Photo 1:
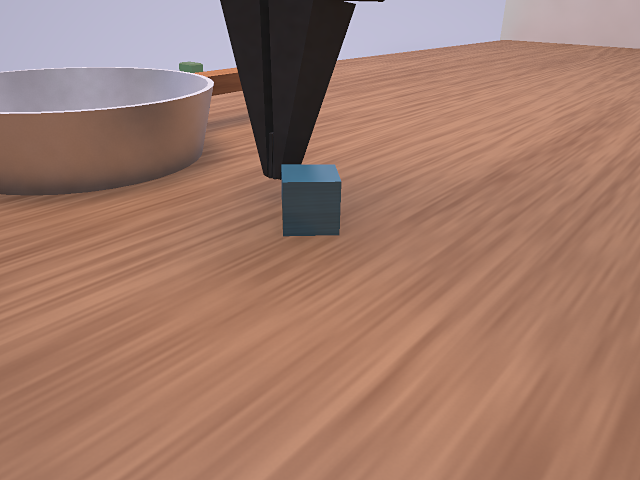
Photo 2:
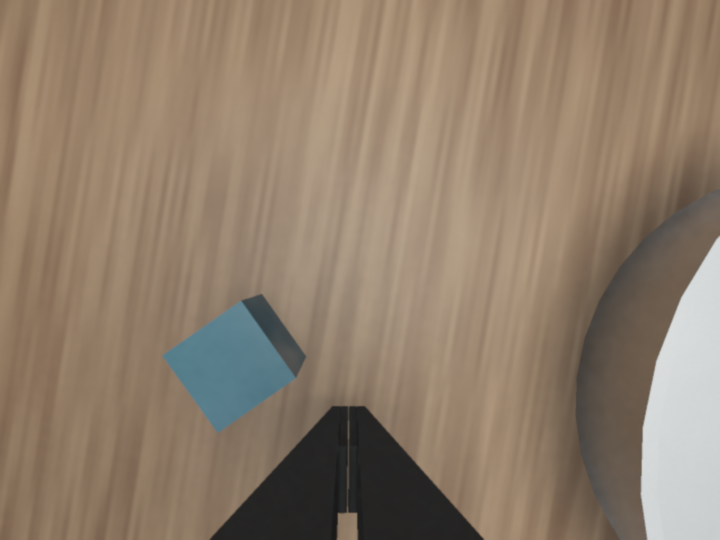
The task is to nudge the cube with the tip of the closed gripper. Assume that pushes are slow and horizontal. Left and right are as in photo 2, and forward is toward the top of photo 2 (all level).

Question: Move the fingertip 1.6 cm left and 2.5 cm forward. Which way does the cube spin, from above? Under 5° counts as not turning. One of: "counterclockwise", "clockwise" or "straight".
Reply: counterclockwise

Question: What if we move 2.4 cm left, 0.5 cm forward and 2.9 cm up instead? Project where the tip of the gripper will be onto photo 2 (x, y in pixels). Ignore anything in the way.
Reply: (237, 466)
